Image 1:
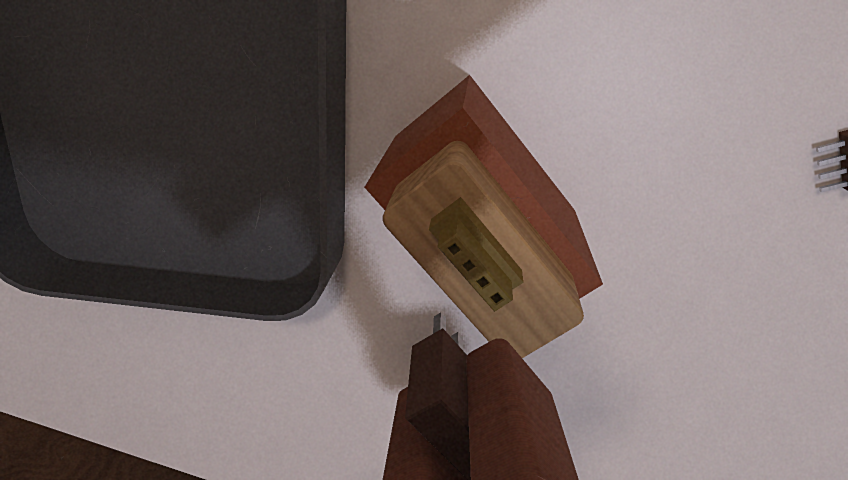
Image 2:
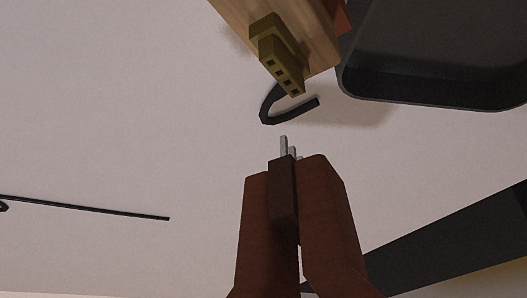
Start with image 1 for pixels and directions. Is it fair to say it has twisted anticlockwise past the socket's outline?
No
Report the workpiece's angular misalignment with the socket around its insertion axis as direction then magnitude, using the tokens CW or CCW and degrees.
CW 3
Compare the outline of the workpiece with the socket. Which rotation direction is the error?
Clockwise
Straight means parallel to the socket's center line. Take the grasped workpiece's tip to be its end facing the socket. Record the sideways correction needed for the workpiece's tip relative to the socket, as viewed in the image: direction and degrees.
Right, 3°
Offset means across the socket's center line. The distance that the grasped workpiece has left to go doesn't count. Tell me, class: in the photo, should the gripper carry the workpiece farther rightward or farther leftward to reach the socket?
It should carry it farther rightward.
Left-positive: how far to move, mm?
-1 mm
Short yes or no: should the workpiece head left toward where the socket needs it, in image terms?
No
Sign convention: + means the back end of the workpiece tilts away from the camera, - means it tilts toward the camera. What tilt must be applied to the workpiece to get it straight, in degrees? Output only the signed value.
-4
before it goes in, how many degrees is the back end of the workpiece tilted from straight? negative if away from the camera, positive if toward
-4°
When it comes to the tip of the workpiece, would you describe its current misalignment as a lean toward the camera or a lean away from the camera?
Toward
